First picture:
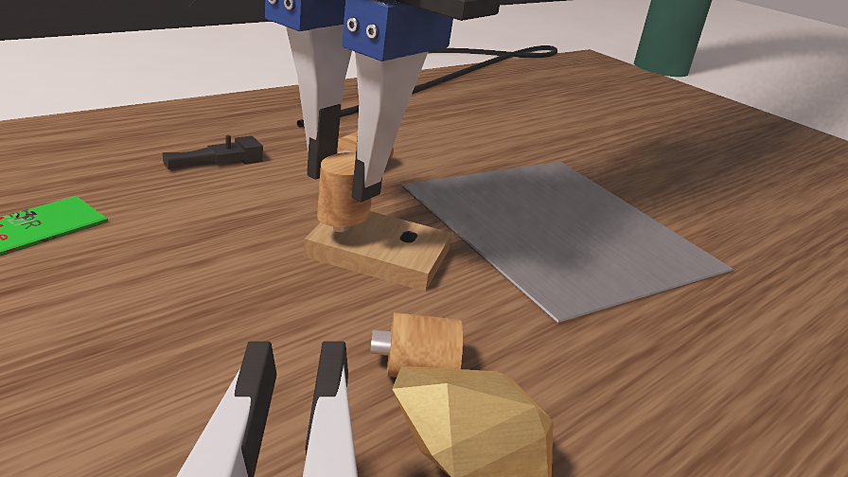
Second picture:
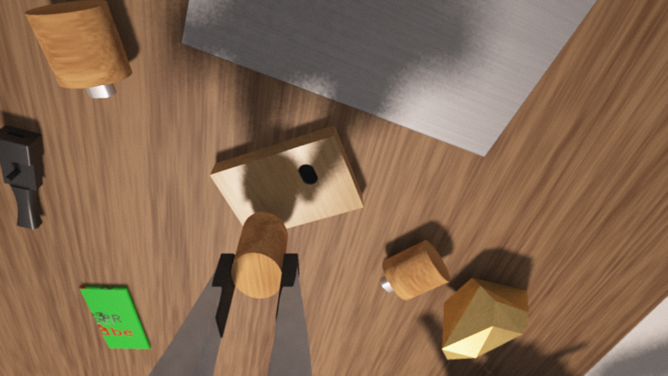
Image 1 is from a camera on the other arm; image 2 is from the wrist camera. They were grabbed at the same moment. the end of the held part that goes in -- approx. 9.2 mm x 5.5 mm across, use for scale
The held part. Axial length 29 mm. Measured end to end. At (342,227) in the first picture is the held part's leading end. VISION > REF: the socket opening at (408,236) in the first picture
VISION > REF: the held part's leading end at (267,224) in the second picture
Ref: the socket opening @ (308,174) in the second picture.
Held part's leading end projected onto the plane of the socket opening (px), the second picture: (268,217)
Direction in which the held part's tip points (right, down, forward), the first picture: [-0.14, 0.86, 0.49]

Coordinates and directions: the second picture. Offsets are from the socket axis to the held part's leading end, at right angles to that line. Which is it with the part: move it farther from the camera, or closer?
Move it closer to the camera, 25.1 mm.

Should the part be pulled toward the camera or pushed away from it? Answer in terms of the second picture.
pulled
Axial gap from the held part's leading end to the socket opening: 4.8 mm
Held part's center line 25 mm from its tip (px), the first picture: (348,171)
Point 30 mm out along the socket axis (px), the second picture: (303,224)

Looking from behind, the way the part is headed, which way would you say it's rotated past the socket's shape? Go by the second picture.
Clockwise.

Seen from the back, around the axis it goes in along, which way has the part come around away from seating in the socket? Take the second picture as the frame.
Clockwise
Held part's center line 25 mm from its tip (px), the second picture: (258,269)
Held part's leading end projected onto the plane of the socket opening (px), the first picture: (341,237)
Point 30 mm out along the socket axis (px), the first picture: (417,172)
